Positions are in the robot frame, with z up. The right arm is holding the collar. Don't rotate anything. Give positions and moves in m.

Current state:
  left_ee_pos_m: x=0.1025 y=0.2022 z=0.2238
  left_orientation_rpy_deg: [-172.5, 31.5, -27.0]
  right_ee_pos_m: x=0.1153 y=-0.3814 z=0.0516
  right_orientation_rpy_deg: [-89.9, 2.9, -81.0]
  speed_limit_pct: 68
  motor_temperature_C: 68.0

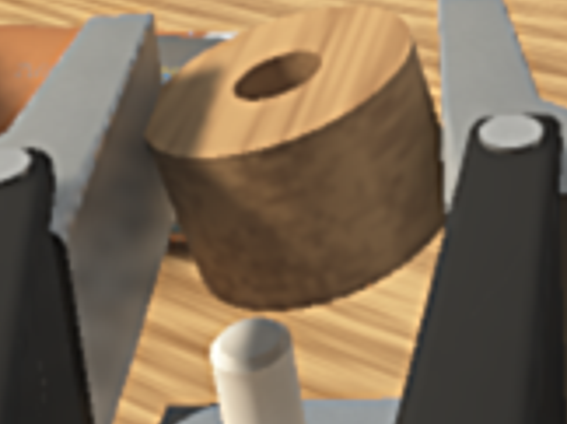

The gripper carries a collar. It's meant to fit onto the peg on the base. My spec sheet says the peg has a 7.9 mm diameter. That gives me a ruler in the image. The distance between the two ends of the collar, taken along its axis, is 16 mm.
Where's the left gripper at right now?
x=0.1025 y=0.2022 z=0.2238
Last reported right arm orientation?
[-89.9, 2.9, -81.0]
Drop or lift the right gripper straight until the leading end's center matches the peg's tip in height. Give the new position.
x=0.1153 y=-0.3814 z=0.0396
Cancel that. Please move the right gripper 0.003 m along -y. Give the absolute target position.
x=0.1153 y=-0.3844 z=0.0516
